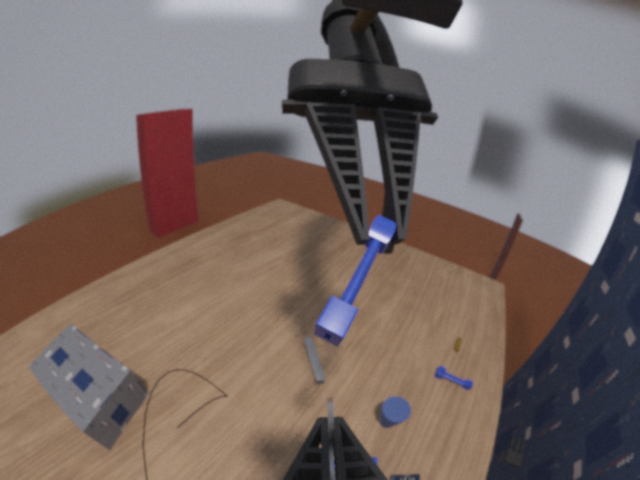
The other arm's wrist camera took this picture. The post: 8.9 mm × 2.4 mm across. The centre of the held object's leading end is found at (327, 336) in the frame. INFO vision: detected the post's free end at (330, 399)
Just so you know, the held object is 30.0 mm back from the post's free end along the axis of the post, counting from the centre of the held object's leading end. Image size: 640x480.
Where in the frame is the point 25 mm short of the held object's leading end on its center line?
(350, 293)
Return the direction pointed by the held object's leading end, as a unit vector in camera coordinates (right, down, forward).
[-0.47, 0.71, -0.52]
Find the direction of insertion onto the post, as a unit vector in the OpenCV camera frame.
[0.01, 0.95, -0.31]
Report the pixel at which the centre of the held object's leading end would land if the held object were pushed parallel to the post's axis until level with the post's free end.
(328, 397)
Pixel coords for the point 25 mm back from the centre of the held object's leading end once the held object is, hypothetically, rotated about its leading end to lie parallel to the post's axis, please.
(326, 283)
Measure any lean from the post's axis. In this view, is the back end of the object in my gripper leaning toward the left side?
No
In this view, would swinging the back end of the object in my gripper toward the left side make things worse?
No
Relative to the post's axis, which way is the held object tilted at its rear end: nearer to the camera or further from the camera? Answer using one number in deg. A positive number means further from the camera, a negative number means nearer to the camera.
19.5
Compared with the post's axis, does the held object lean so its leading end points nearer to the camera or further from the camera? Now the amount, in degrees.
nearer, 19.5°
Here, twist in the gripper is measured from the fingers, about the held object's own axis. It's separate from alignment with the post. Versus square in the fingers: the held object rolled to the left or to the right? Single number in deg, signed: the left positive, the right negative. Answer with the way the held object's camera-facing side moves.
0.1
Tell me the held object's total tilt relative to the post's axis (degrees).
33.9°
